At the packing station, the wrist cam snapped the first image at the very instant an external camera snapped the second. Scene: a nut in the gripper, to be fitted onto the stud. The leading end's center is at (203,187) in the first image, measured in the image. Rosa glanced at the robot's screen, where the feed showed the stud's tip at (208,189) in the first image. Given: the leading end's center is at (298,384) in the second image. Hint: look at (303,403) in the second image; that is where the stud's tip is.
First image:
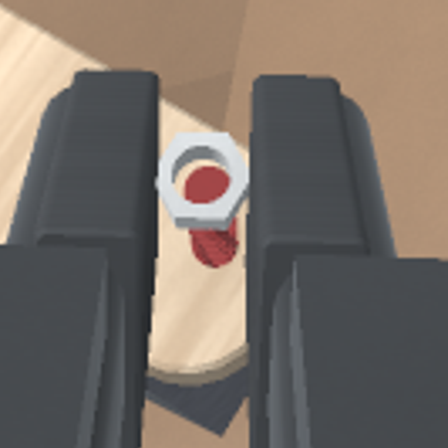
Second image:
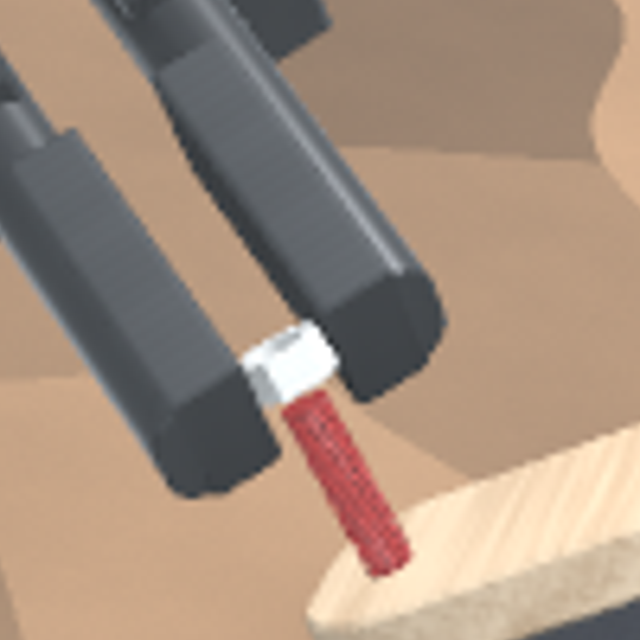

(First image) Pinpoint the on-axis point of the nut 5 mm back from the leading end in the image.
(201,175)
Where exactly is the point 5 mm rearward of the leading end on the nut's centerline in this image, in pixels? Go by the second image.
(277,346)
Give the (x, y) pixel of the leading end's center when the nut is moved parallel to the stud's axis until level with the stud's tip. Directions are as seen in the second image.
(307,400)
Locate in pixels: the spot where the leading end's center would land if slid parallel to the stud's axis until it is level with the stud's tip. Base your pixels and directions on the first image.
(203,193)
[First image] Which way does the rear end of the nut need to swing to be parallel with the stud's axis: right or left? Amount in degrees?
0°
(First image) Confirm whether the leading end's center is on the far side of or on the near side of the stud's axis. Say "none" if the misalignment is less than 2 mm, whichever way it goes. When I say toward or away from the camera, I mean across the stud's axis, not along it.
none
